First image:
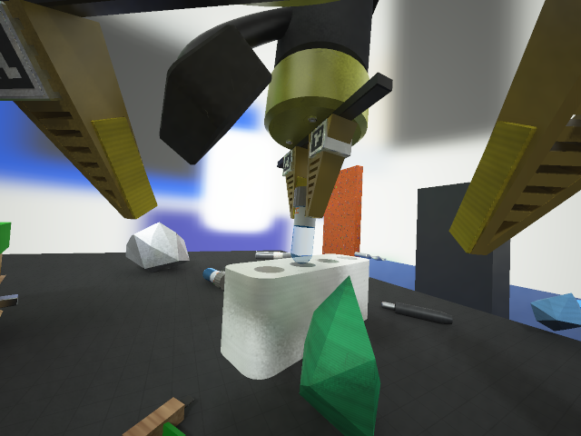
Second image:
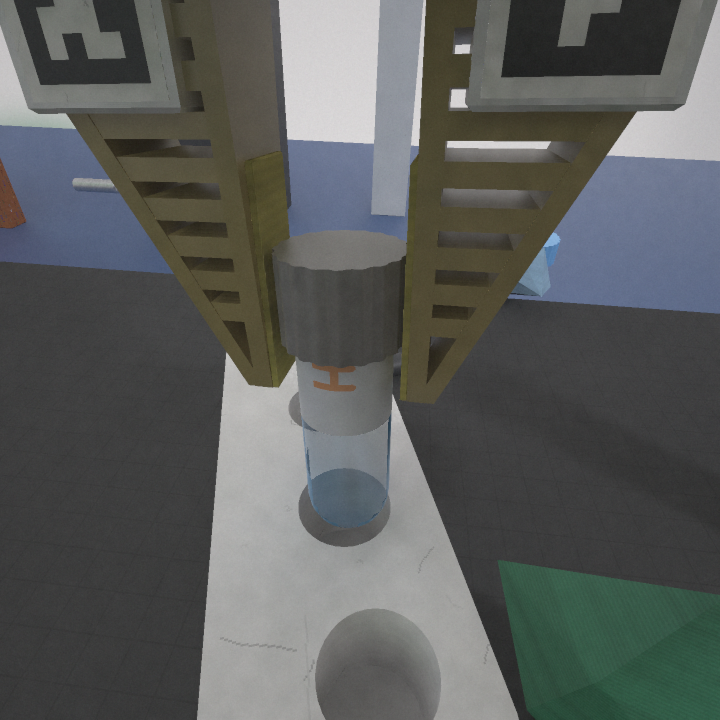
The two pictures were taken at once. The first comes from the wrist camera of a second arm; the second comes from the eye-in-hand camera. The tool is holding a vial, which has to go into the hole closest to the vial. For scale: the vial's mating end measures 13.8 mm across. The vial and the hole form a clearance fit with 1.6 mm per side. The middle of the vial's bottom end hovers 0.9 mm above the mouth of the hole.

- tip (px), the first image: [300, 263]
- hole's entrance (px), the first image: [302, 264]
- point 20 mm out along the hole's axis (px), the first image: [304, 233]
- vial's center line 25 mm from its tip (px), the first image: [304, 224]
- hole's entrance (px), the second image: [344, 504]
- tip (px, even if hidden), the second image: [349, 512]
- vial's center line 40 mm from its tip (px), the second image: [343, 305]
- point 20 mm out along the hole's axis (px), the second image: [345, 425]
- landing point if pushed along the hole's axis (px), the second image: [349, 515]
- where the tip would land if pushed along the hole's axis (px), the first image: [300, 264]
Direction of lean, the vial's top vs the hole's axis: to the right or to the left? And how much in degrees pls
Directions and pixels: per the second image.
left, 2 degrees
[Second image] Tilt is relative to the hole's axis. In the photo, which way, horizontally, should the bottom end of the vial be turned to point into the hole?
Left
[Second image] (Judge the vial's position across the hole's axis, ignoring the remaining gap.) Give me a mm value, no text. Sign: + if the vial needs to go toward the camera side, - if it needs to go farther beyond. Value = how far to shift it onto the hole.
-2.4
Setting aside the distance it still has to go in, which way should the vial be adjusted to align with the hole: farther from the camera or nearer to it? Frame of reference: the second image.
Farther
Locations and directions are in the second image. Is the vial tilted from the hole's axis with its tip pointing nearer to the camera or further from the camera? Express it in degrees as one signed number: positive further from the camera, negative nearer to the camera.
-5
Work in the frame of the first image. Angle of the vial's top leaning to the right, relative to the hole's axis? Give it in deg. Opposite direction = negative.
3
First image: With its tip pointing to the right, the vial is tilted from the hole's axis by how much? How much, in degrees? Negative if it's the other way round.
-3
